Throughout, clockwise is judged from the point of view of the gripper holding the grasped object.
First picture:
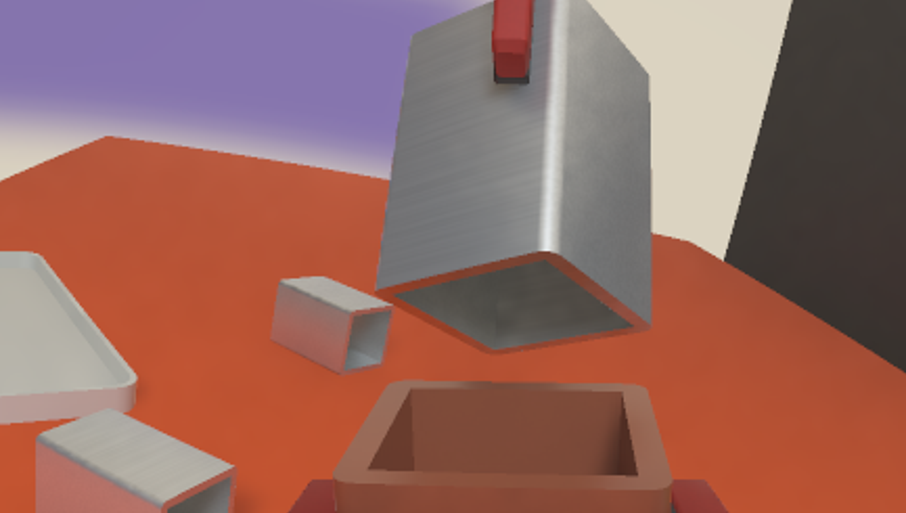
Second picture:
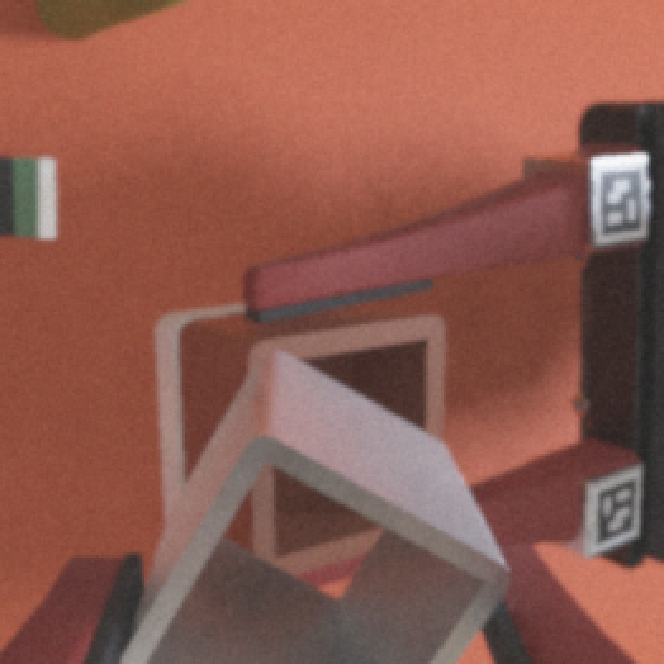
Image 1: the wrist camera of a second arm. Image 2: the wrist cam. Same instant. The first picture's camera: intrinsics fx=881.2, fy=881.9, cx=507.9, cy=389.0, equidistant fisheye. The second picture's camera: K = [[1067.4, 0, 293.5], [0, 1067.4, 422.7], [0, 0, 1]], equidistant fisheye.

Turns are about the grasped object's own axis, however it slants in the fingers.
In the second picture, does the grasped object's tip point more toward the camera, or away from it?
away
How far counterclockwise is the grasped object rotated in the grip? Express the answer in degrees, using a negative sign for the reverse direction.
-31
